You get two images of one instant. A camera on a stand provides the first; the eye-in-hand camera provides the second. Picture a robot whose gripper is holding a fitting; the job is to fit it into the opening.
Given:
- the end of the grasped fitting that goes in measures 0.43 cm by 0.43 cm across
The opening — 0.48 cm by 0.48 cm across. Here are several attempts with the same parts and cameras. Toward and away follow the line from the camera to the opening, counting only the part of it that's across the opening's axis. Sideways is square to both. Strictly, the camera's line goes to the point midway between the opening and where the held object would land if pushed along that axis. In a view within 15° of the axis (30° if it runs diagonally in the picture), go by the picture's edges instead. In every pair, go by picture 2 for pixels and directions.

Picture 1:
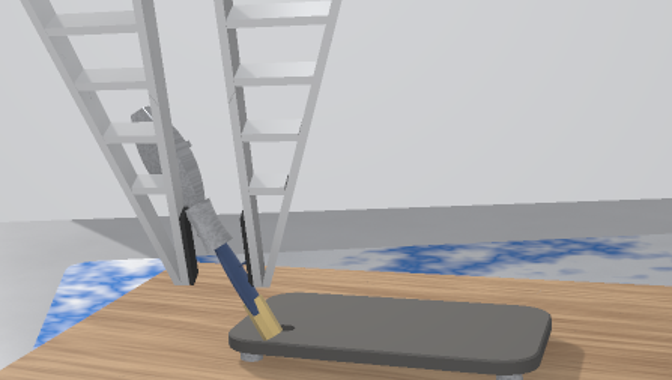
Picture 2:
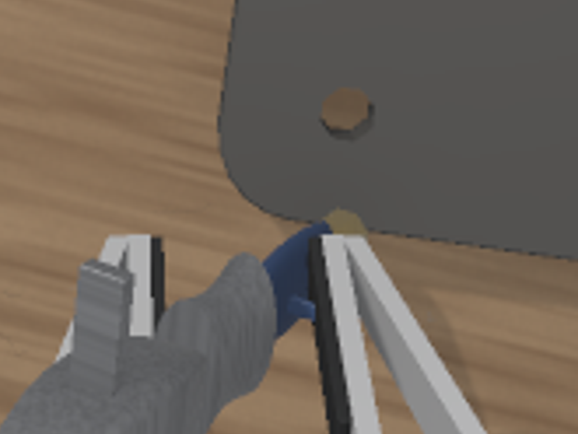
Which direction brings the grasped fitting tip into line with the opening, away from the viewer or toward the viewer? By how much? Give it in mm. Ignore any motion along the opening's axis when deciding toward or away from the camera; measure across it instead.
Toward, 9.6 mm
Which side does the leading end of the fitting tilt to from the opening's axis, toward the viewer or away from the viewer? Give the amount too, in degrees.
Away, 15 degrees

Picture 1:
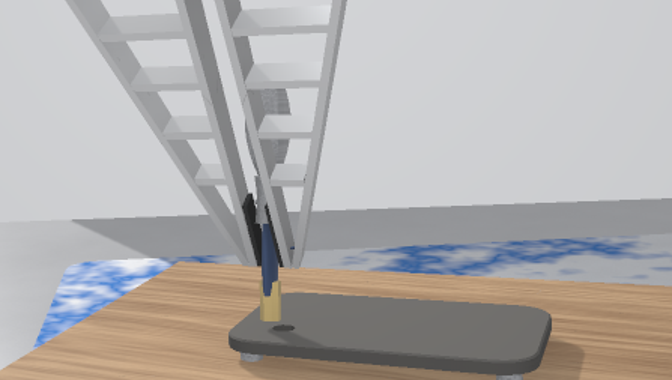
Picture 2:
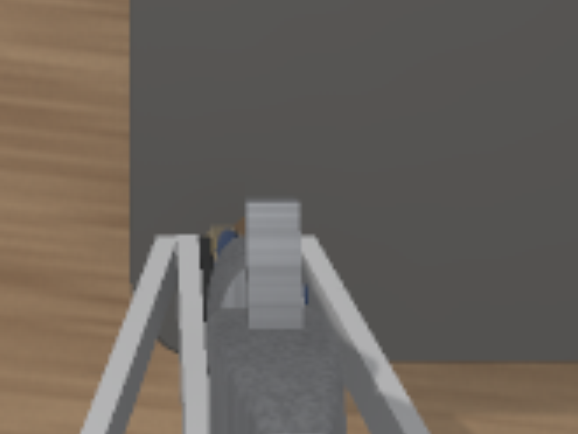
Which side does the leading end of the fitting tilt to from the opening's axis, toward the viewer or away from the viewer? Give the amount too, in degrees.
Away, 6 degrees

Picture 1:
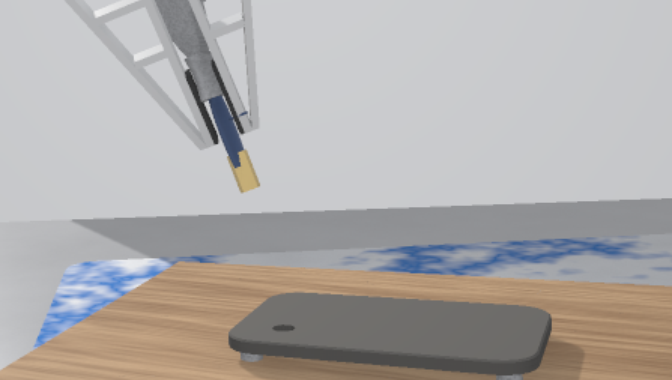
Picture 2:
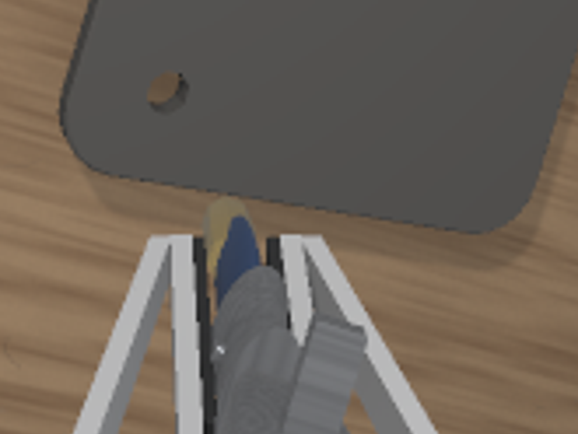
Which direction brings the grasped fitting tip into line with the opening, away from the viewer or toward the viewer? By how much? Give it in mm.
Away, 4.8 mm
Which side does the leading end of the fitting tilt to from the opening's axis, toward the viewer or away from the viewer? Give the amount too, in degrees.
Away, 17 degrees

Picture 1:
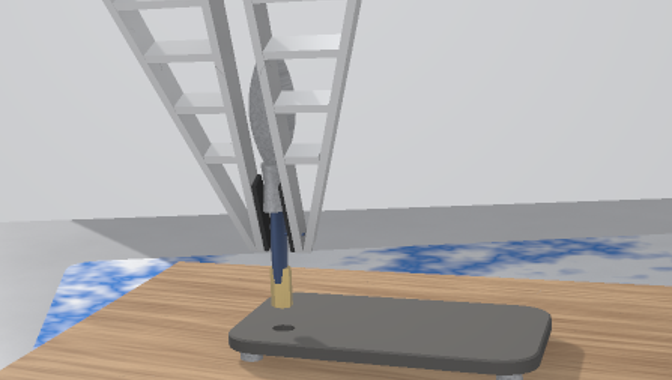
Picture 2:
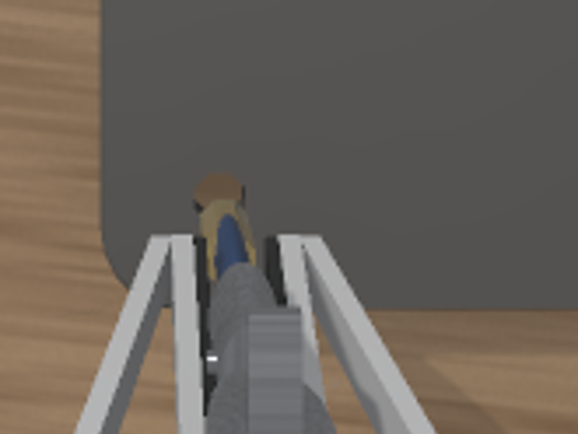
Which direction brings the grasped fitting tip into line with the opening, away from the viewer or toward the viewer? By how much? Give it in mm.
Toward, 0.2 mm
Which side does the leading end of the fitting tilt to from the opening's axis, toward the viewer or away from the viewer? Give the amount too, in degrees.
0 degrees

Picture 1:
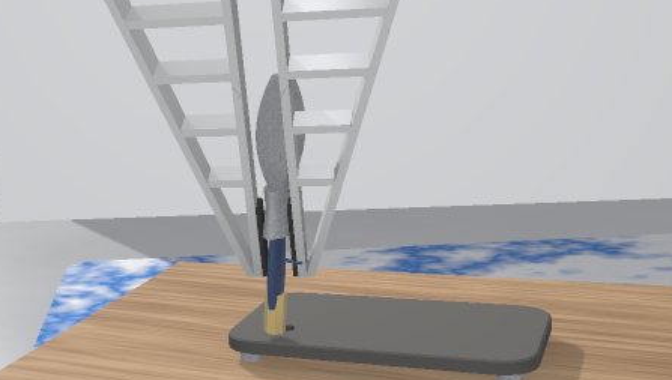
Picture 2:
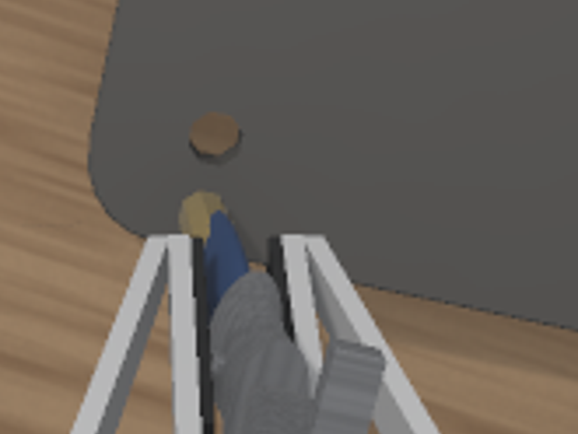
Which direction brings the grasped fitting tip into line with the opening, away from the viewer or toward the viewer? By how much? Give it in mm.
Toward, 6.1 mm
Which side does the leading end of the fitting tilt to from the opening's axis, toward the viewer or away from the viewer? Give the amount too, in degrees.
Toward, 4 degrees

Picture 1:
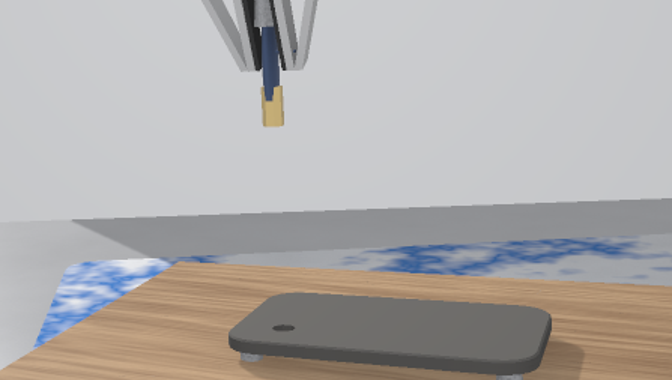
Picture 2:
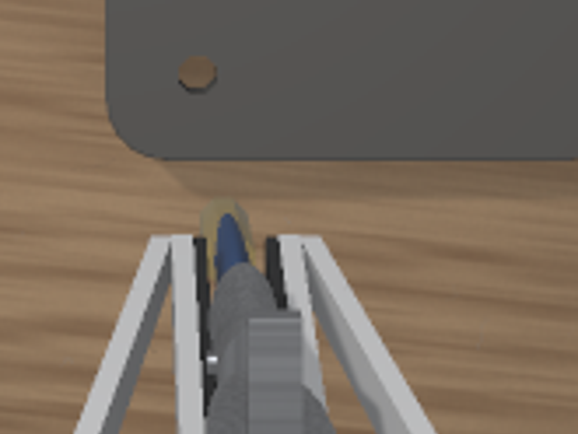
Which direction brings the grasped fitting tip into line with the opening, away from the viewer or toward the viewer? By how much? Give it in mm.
0.0 mm
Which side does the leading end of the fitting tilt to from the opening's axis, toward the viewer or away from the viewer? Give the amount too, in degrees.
0 degrees
